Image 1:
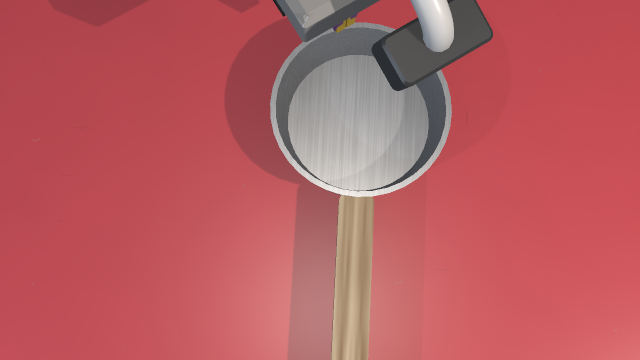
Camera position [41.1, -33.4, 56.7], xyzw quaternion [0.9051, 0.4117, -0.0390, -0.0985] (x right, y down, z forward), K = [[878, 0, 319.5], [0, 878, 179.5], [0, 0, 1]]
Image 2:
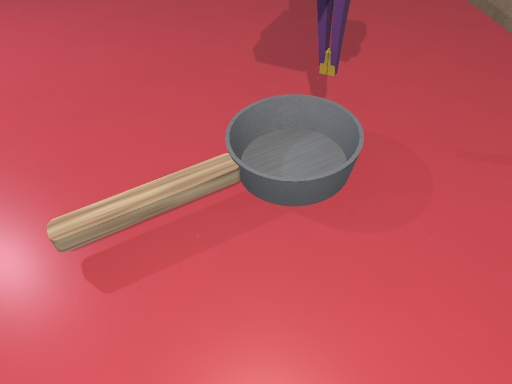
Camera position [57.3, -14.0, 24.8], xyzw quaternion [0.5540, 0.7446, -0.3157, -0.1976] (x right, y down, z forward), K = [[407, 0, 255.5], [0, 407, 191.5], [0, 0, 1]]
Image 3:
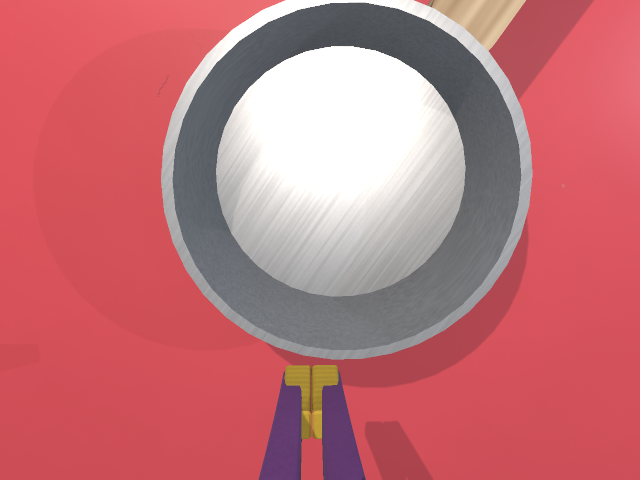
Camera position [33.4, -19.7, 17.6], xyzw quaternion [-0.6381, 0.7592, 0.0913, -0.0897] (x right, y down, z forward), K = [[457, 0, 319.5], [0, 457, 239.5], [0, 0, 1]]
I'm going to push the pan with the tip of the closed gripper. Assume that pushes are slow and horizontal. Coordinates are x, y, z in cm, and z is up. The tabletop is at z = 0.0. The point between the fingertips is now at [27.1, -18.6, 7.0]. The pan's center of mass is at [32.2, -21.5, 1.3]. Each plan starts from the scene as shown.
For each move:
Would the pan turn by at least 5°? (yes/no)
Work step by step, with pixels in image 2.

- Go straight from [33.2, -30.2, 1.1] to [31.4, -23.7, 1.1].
Center of mass: [277, 159]
Path: [182, 152] to [256, 151]
Looking along the push, its line passes 1.4 cm left of the center of mass.
Pushing on the left turns it clockwise.
Answer: yes

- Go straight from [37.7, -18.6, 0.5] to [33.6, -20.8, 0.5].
Center of mass: [277, 159]
Path: [295, 219] to [281, 178]
Looking along the push, its line passes 0.1 cm left of the center of mass.
That leaves almost no lever to turn it.
Answer: no

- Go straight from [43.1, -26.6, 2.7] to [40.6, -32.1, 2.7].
Center of mass: [277, 159]
Path: [164, 234] to [115, 194]
Looking along the push, its line passes 12.0 cm left of the center of mass.
Pushing on the left turns it clockwise.
Answer: yes

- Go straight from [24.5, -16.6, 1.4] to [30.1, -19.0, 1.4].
Center of mass: [277, 159]
Path: [349, 115] to [311, 148]
Looking along the push, its line passes 1.5 cm left of the center of mass.
Pushing on the left turns it clockwise.
Answer: yes

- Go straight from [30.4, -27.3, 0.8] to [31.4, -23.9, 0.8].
Center of mass: [277, 159]
Path: [223, 140] to [254, 153]
The line of the push goes through the center of mass.
That leaves almost no lever to turn it.
Answer: no

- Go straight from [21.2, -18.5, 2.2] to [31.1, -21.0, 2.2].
Center of mass: [277, 159]
Path: [336, 86] to [286, 144]
Looking along the push, its line passes 0.2 cm left of the center of mass.
That leaves almost no lever to turn it.
Answer: no
